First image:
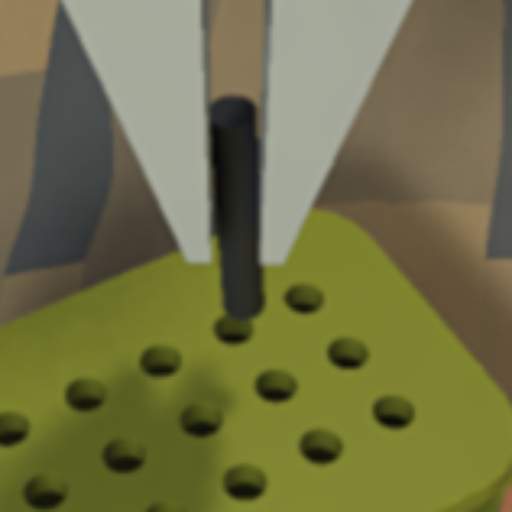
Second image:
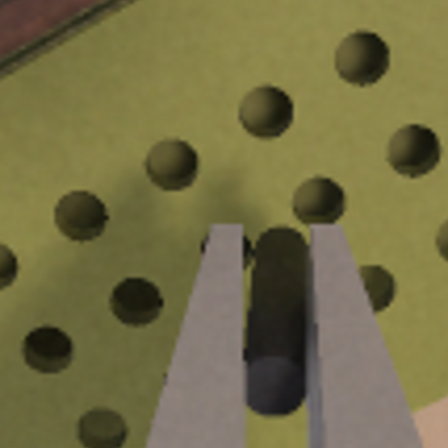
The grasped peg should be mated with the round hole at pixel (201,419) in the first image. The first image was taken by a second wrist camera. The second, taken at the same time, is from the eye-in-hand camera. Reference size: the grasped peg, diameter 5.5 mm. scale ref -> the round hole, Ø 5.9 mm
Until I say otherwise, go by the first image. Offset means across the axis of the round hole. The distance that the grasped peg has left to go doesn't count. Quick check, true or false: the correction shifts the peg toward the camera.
True

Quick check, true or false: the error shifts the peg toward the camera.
False

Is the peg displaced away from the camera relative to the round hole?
Yes

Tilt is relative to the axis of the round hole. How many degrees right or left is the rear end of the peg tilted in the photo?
3° left.

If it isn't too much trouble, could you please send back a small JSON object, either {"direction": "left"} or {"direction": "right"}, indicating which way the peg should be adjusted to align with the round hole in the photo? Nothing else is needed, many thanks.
{"direction": "left"}

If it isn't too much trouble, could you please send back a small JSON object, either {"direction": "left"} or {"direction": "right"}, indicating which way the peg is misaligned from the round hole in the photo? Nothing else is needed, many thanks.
{"direction": "right"}
